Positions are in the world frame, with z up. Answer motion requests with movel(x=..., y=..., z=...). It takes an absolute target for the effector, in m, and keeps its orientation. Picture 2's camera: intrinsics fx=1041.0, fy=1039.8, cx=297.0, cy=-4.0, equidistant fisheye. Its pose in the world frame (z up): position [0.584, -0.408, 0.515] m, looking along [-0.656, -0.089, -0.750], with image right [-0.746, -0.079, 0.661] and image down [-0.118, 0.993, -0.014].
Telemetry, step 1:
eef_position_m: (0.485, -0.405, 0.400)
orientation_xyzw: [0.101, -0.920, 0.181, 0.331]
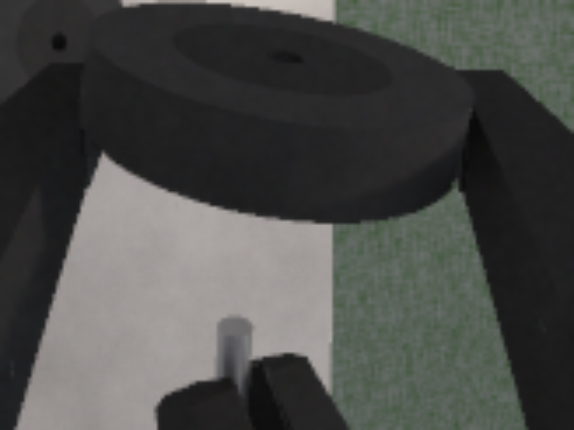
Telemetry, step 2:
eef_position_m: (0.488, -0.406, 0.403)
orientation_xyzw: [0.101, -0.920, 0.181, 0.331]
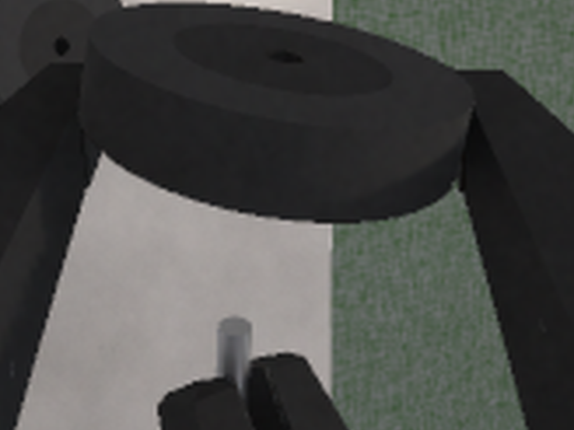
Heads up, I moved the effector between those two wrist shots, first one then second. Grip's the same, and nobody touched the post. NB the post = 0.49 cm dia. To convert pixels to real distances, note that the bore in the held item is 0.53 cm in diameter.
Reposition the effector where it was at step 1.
movel(x=0.485, y=-0.405, z=0.400)

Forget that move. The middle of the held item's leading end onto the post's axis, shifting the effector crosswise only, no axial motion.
movel(x=0.489, y=-0.406, z=0.400)

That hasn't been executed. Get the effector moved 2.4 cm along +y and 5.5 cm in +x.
movel(x=0.543, y=-0.382, z=0.403)
